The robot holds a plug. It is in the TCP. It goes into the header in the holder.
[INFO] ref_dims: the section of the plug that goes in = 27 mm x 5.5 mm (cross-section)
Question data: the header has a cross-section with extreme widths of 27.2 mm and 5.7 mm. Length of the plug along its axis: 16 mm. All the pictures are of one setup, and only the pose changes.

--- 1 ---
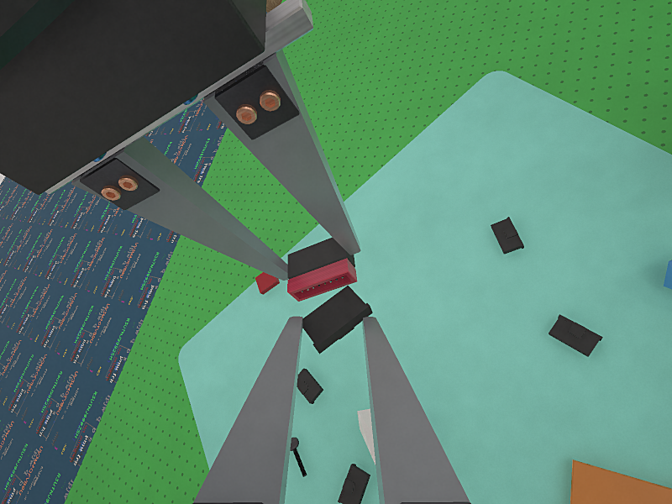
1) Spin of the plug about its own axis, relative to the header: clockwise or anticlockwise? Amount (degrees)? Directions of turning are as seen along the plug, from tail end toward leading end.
Clockwise, 12°
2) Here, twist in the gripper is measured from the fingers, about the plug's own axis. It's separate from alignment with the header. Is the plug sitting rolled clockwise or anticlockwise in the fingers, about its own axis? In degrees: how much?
Anticlockwise, 20°
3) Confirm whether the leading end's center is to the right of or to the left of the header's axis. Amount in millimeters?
Right, 0.9 mm
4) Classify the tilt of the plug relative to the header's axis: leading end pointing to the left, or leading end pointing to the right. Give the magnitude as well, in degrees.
Left, 29°
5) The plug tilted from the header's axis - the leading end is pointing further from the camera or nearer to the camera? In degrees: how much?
Further, 11°
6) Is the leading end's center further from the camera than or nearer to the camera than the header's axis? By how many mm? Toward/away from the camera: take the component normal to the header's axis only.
Further, 1.8 mm
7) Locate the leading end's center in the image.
(325, 306)
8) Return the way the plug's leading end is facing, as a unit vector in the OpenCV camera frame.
[-0.54, -0.52, 0.66]

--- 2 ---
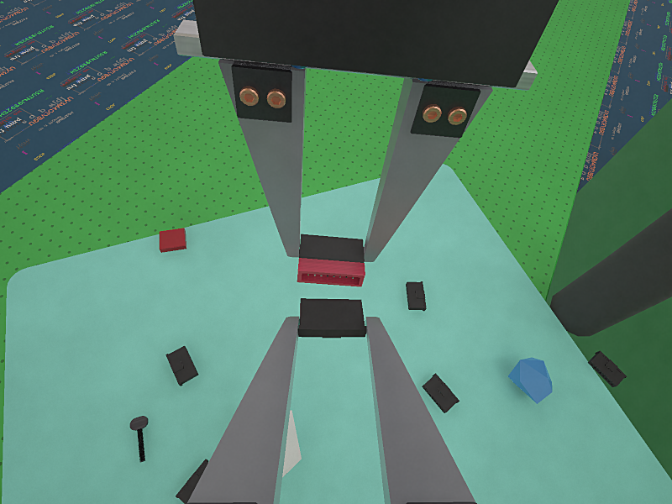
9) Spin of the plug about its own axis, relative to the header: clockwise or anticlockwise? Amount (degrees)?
0°
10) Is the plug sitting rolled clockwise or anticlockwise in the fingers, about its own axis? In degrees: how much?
Clockwise, 6°
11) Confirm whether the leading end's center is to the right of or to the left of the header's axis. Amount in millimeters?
0.0 mm
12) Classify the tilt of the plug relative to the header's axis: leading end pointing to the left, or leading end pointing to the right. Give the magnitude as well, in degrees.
Left, 4°
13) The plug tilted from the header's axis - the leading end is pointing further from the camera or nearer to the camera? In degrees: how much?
Further, 2°
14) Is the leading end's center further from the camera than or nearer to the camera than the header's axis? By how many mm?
0.0 mm
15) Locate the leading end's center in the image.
(330, 302)
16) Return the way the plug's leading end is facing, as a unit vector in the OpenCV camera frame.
[-0.06, -0.73, 0.68]

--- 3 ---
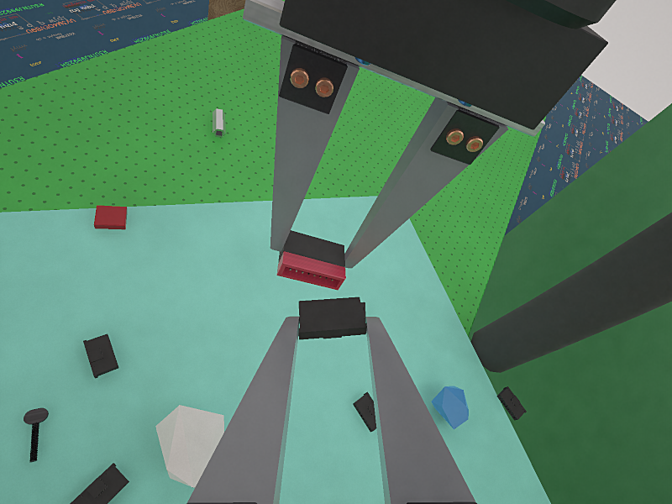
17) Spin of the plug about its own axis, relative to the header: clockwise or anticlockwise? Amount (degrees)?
Anticlockwise, 19°
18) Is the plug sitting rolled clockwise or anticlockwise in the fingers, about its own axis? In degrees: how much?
Clockwise, 3°
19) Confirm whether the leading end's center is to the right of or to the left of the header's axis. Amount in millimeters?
Right, 8.1 mm
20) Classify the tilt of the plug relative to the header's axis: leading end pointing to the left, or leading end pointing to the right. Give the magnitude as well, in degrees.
Left, 6°
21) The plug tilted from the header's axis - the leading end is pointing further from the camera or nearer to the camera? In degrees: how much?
Nearer, 2°
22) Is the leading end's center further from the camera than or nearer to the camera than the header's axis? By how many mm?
Further, 0.1 mm
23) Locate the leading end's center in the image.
(329, 302)
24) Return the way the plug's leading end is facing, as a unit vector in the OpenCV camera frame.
[-0.12, -0.74, 0.67]

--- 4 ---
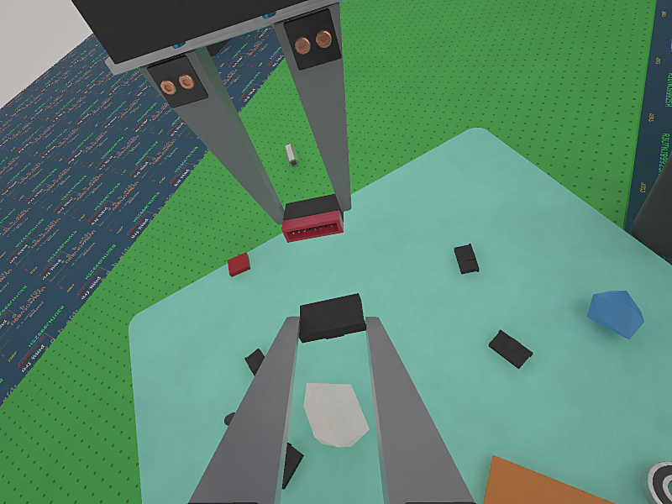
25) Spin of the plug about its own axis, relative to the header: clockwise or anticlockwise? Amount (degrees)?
Anticlockwise, 1°
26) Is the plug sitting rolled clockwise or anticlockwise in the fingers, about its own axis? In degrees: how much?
Anticlockwise, 16°
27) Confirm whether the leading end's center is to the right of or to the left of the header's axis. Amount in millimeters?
Right, 10.7 mm
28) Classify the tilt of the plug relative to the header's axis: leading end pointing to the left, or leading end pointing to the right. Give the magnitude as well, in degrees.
Left, 4°
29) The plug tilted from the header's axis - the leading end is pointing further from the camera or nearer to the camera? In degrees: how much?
Nearer, 1°
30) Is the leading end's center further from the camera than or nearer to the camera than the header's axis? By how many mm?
Further, 3.3 mm
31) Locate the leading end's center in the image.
(330, 302)
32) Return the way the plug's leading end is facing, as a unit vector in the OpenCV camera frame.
[-0.06, -0.71, 0.70]

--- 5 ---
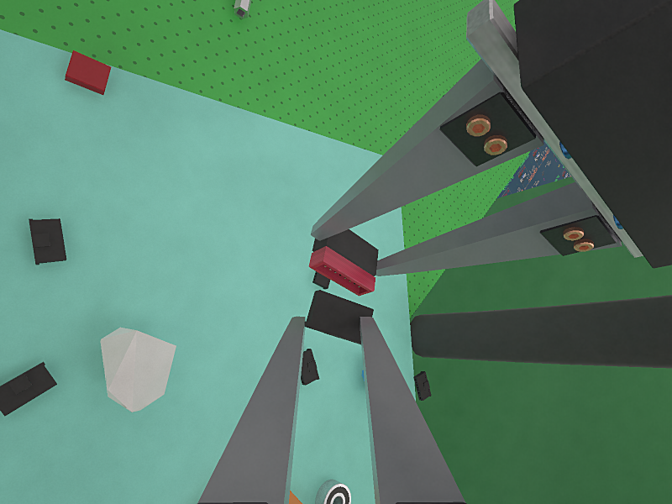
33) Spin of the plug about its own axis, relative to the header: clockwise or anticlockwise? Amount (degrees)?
Anticlockwise, 15°
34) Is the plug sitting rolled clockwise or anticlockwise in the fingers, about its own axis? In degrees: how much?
Clockwise, 25°
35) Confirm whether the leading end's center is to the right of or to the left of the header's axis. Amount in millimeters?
Right, 2.5 mm
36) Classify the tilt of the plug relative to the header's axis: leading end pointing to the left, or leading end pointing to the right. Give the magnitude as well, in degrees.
Right, 6°
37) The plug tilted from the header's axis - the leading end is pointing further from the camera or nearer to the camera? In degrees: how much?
Nearer, 14°
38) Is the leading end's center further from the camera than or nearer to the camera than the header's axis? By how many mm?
Further, 3.8 mm
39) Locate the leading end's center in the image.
(344, 300)
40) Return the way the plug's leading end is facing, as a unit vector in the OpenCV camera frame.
[0.26, -0.92, 0.30]

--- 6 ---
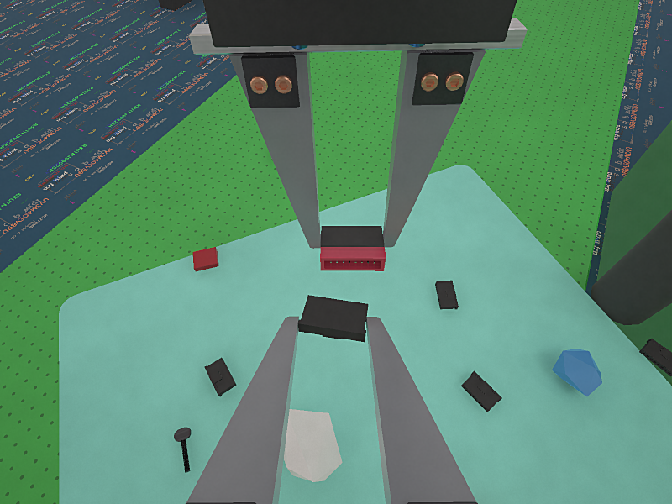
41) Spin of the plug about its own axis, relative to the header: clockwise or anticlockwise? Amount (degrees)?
0°
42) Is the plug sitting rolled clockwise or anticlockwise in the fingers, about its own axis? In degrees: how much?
0°
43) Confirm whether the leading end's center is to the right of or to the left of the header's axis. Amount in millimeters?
Left, 7.3 mm
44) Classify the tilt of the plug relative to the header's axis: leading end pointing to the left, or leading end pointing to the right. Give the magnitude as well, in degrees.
Right, 10°
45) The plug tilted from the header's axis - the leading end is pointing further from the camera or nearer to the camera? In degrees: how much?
0°
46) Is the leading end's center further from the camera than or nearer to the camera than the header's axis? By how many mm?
Further, 2.3 mm
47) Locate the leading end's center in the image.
(337, 302)
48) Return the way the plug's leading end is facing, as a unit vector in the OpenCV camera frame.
[0.18, -0.69, 0.70]
